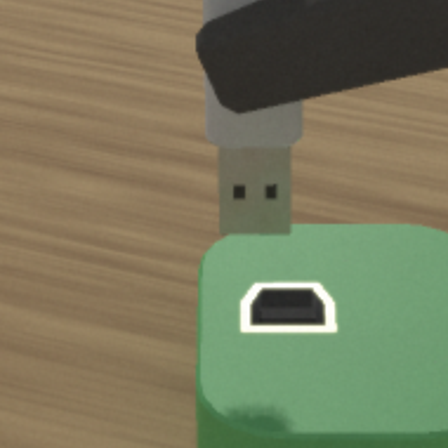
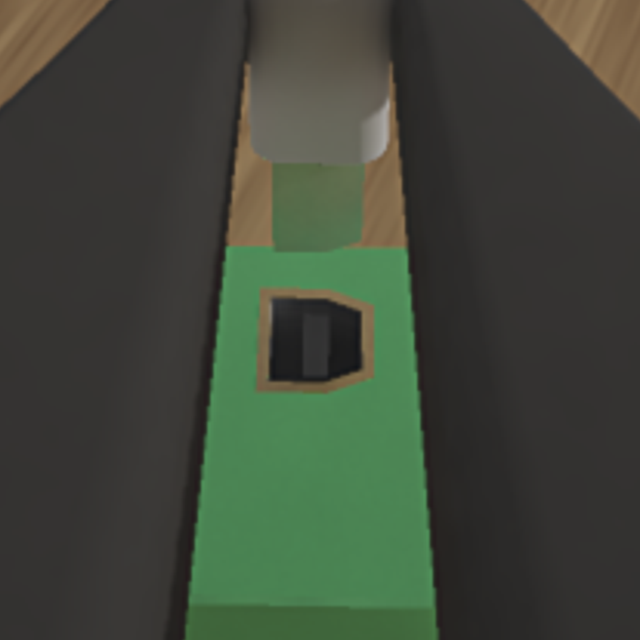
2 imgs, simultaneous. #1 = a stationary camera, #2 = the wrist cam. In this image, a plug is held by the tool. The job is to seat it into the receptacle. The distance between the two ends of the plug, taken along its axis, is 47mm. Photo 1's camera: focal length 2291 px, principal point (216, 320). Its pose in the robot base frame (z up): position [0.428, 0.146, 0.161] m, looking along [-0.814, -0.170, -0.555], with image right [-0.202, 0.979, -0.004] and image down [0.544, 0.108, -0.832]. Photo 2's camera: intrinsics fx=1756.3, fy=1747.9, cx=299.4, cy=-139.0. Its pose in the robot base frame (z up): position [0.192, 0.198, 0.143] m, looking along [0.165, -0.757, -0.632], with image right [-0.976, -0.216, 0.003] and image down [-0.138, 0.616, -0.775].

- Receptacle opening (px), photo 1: (287, 307)
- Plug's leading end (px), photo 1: (255, 218)
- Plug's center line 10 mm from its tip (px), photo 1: (254, 141)
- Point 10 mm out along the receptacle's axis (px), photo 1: (288, 233)
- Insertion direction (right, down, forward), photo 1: [0.00, 0.83, 0.55]
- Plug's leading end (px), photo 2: (318, 216)
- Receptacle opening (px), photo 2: (316, 339)
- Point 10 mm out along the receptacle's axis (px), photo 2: (317, 267)
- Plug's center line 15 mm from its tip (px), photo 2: (319, 90)
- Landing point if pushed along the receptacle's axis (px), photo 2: (316, 303)
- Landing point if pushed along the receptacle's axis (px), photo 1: (254, 307)
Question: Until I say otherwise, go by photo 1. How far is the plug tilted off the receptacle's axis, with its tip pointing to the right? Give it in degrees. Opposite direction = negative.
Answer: 0.8
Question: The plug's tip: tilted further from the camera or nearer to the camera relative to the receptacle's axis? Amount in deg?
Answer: 0.2° further
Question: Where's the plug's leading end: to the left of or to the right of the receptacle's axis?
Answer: Left
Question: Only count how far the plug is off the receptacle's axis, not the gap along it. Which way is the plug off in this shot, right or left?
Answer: It's off to the left.
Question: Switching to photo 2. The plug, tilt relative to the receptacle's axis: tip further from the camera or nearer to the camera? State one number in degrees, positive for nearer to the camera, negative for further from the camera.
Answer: 0.8
